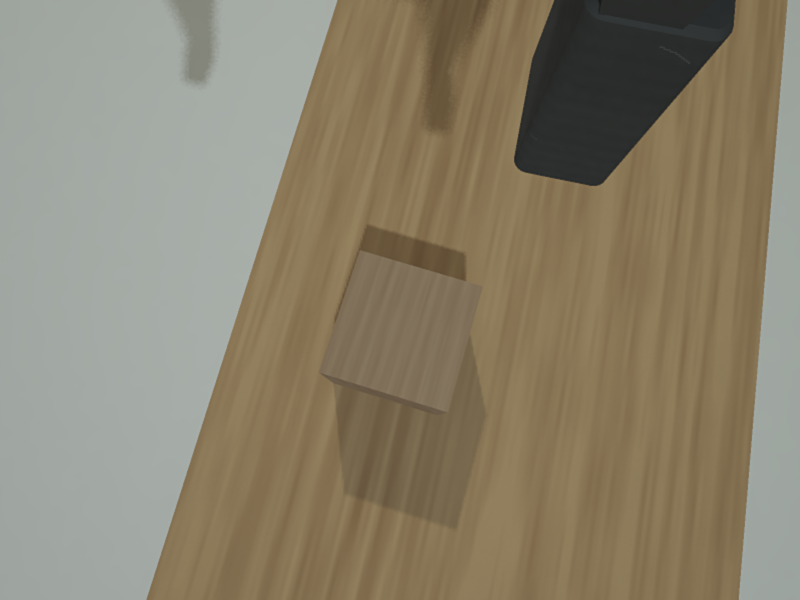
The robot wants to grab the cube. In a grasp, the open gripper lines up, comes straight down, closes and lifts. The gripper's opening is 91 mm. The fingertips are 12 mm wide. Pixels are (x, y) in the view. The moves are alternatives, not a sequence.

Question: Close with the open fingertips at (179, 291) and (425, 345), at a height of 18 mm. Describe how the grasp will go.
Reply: A finger hits the cube on the way in.

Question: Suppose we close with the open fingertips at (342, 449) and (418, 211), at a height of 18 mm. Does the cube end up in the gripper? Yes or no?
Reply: Yes

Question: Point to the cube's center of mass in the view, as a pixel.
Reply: (401, 339)

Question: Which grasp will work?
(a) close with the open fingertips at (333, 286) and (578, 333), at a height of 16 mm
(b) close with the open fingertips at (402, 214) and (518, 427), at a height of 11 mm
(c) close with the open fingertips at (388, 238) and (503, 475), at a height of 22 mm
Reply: (a)

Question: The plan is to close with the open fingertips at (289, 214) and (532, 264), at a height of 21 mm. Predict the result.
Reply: The fingers miss it, and close on air.

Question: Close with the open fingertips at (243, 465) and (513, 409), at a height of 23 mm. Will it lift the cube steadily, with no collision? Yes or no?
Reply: No

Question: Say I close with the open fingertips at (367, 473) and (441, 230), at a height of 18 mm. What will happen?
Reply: It's held firmly, and lifts cleanly.

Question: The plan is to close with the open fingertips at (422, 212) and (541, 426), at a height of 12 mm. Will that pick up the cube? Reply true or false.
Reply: false
